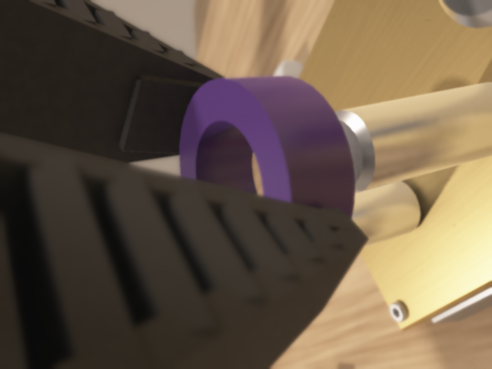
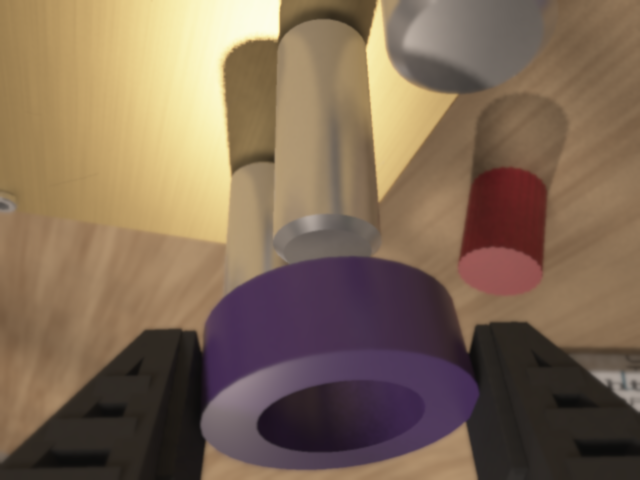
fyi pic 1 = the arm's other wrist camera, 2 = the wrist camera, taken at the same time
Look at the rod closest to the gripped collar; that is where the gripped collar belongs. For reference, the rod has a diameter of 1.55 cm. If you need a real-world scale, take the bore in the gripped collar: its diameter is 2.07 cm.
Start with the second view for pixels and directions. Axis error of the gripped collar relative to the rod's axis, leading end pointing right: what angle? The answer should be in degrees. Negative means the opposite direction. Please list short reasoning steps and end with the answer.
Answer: Leading end at [330, 332]
10 mm back along its center line: [338, 401]
If it were straight, that would be at [332, 406]
The difference has a component of 6.9 px right
At about 7.99 px/mm, that's 6.9 / 7.99 = 0.9 mm
Its back end leans asin(0.9 / 10) = 5° that way, so its leading end points left
=> -5
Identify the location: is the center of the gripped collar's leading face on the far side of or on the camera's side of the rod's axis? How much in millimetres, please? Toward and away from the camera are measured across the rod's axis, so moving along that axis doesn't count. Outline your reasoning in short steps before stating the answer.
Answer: The second view: leading end at [330, 332], rod at [327, 252]
The first view: leading end at [285, 173], rod at [340, 153]
Let g be the gap along the axis, d the offset away from the second view's camera, and s the offset to the right in the second view
s ≈ 0.0 mm
In the second view it looks 10.7 mm out along the axis: 0.87 g + 0.5 d = 10.7
In the first view it looks 1.2 mm across the axis (down is positive): 0.74 d + 0.67 s = 1.2
Solving: g = 11.4 mm, d = 1.6 mm
=> Far side, 1.6 mm
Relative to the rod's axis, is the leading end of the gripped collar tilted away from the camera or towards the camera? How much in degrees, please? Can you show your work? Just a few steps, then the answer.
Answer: Leading end at [330, 332]
10 mm back along its center line: [338, 401]
If it were straight, that would be at [332, 406]
The difference has a component of 3.3 px towards the camera
At about 2.35 px/mm, that's 3.3 / 2.35 = 1.4 mm
Its back end leans asin(1.4 / 10) = 8° that way, so its leading end points away from the camera
=> Away, 8°
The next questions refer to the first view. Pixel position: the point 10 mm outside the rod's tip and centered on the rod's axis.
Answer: [293, 164]
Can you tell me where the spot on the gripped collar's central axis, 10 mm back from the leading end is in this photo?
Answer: [238, 182]
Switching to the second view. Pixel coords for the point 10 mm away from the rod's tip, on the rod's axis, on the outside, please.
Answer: [329, 317]
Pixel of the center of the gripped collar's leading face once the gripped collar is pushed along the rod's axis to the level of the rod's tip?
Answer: [327, 258]
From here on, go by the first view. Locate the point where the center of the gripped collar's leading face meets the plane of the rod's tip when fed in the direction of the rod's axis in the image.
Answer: [338, 160]
